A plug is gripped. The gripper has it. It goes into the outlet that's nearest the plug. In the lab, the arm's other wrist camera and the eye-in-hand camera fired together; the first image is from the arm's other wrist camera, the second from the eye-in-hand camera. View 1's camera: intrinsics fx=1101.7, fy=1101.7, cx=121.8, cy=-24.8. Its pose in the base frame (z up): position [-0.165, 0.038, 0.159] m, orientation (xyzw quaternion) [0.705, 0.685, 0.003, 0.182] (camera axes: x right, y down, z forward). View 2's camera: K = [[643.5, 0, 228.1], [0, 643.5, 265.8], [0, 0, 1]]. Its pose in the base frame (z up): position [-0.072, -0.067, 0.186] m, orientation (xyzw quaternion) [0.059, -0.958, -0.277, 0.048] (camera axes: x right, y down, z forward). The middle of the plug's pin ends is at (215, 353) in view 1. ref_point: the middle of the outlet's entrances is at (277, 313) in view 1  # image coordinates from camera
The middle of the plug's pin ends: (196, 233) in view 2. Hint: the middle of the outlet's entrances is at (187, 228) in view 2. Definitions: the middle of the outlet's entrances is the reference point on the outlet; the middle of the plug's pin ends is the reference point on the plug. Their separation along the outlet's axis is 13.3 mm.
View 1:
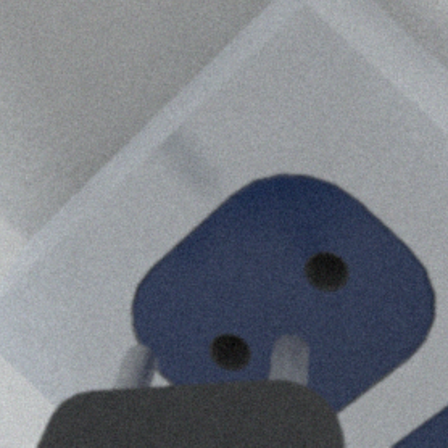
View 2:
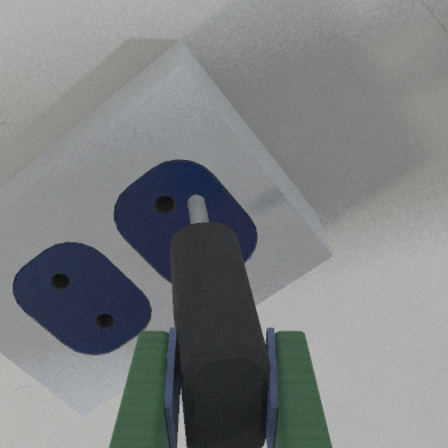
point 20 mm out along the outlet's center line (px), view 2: (187, 266)
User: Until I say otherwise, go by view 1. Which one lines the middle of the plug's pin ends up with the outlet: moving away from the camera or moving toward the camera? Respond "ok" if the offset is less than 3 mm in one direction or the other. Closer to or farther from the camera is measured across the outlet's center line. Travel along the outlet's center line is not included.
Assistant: ok
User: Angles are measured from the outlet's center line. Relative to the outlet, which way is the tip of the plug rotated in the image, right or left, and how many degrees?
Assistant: Left, 2 degrees
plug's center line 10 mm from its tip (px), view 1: (205, 397)
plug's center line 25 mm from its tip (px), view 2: (206, 292)
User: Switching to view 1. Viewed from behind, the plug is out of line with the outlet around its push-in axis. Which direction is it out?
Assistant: Clockwise
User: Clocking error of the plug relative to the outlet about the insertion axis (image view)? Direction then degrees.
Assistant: CW 37 deg
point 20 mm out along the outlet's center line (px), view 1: (258, 405)
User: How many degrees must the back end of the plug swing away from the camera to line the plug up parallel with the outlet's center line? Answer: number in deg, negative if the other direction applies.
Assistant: +5
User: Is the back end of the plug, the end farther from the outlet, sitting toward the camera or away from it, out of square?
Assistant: Toward the camera
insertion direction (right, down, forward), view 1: [0.25, -0.26, 0.93]
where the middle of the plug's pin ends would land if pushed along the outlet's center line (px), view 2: (196, 209)
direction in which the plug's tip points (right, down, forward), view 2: [-0.13, -0.58, 0.80]
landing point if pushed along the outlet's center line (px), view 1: (231, 297)
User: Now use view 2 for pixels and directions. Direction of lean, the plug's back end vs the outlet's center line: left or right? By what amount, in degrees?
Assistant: 4 degrees right
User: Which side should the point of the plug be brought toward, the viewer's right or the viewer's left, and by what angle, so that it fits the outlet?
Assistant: The viewer's right, 4°
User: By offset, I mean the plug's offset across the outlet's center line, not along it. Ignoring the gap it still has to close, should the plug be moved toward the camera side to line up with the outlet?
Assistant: No
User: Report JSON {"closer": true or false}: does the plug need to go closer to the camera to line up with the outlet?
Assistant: {"closer": false}
